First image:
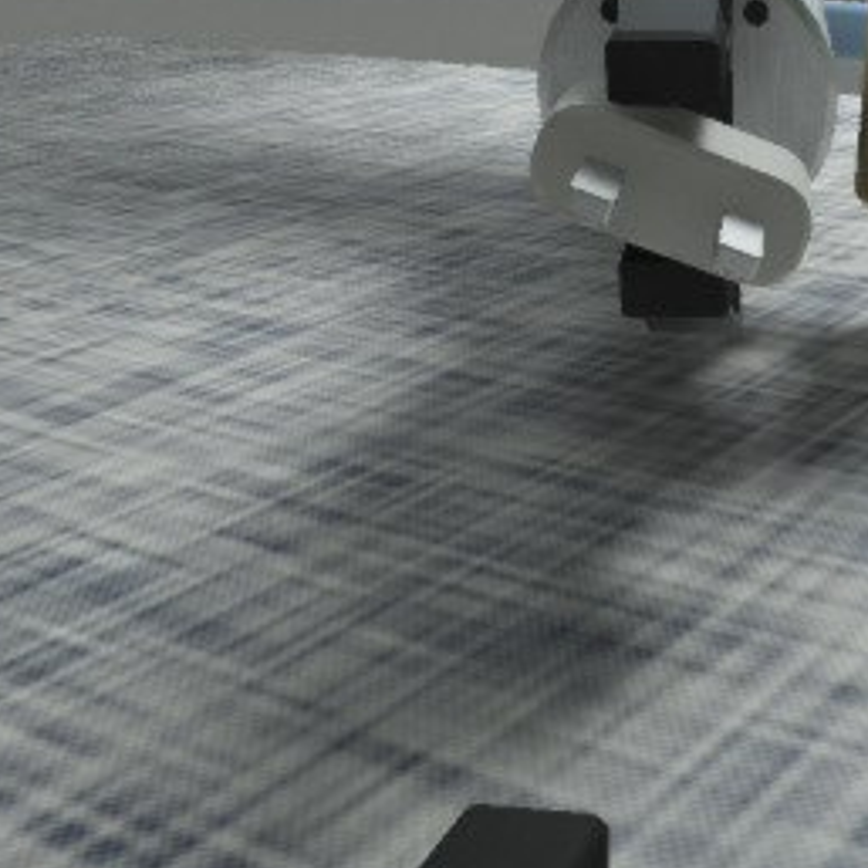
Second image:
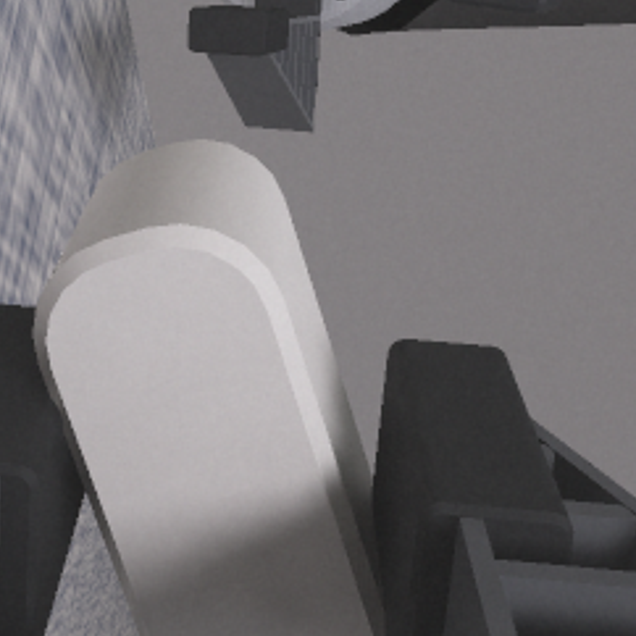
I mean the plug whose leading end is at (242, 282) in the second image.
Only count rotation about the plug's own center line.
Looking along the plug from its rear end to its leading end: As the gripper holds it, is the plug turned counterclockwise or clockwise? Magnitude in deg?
counterclockwise, 21 degrees
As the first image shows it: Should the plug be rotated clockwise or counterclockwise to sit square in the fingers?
counterclockwise
